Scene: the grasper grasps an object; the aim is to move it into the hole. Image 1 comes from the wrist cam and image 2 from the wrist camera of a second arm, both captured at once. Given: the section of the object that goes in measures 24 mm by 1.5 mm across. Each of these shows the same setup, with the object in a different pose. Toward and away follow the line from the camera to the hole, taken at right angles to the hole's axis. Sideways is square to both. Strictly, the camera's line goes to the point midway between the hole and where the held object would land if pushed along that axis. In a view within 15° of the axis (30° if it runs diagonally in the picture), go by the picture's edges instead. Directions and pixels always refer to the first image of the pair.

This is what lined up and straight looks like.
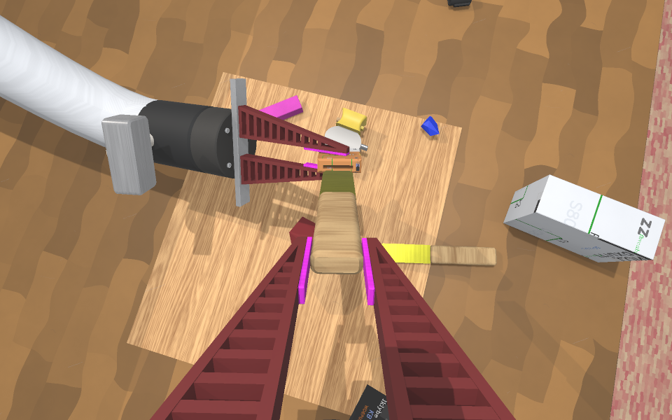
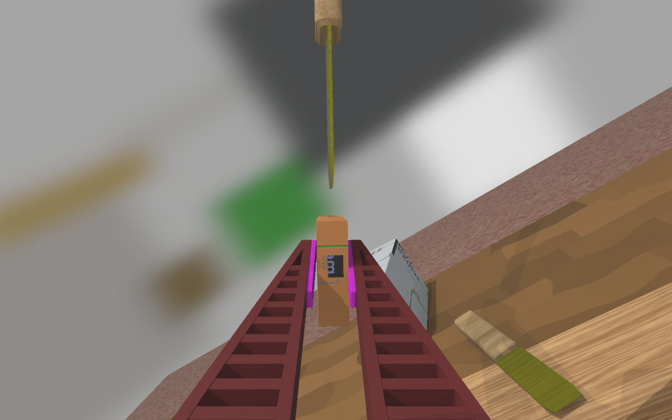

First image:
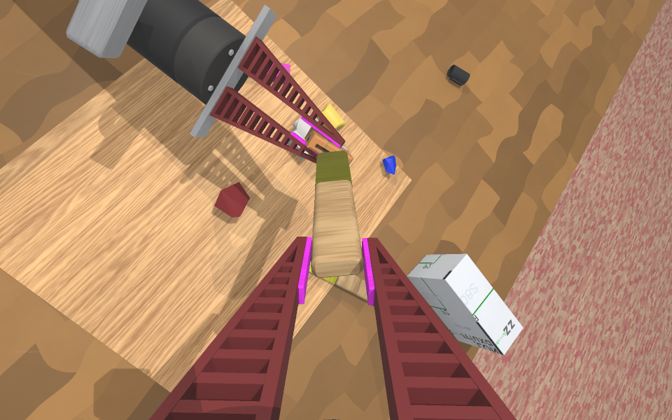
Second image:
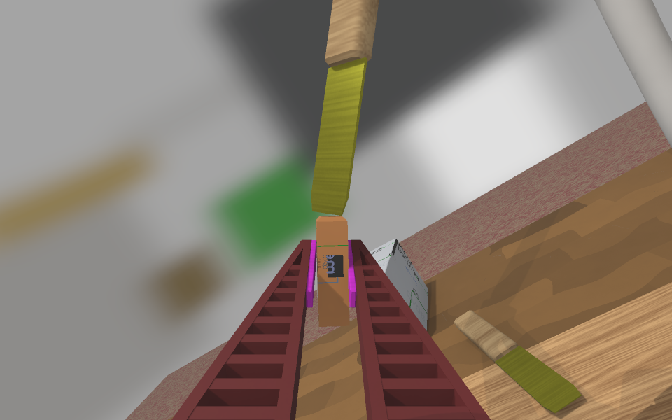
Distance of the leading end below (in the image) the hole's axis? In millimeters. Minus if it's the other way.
-1.3
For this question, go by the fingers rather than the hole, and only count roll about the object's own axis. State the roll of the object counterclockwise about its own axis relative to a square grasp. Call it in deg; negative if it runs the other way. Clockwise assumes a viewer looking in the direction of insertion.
7
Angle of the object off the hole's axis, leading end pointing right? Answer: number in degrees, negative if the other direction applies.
6
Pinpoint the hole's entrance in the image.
(329, 153)

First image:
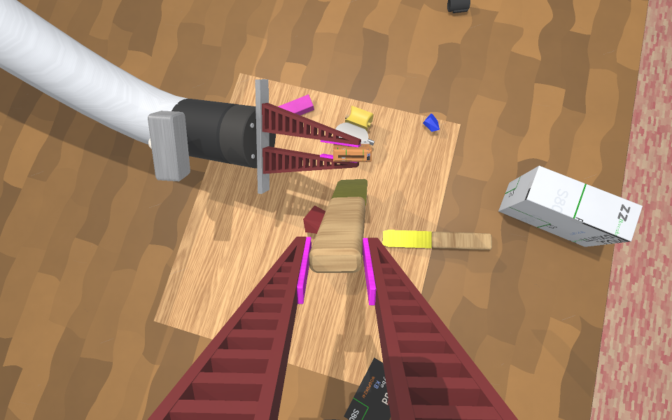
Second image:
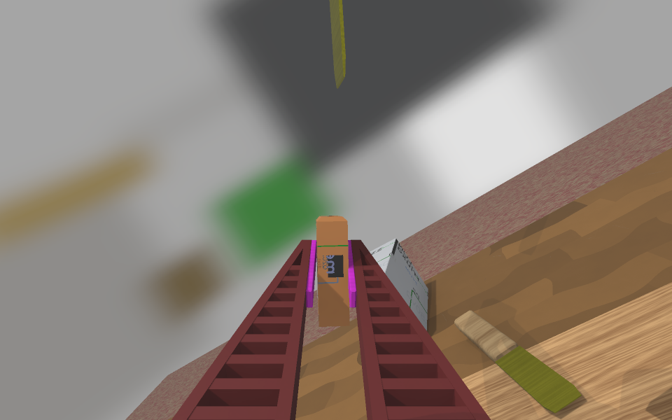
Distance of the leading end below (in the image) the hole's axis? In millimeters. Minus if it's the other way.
5.2
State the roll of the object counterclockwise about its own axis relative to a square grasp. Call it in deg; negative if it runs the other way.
4
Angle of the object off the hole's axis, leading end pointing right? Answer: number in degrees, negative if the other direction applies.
5
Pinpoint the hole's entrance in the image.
(351, 156)

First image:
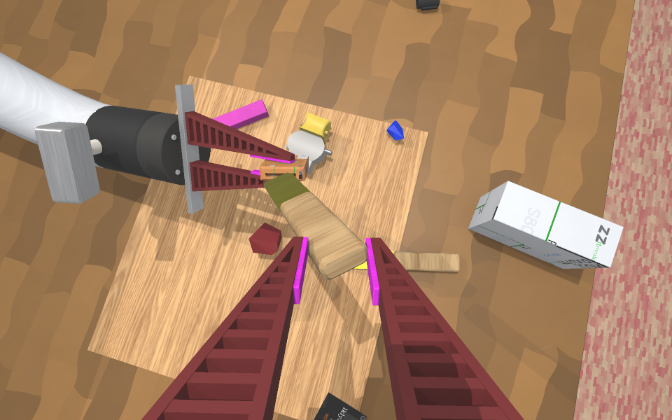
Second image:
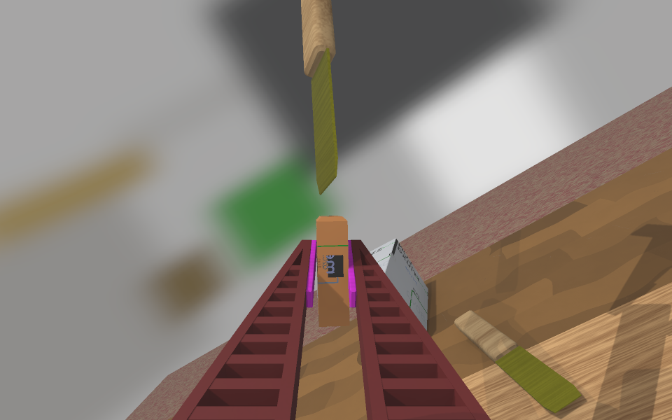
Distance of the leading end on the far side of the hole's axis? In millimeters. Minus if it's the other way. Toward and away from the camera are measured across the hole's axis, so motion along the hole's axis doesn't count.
-0.6
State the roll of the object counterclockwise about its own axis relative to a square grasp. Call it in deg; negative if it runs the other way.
19
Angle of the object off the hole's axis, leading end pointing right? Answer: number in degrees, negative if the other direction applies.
-17
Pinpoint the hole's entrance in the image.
(280, 175)
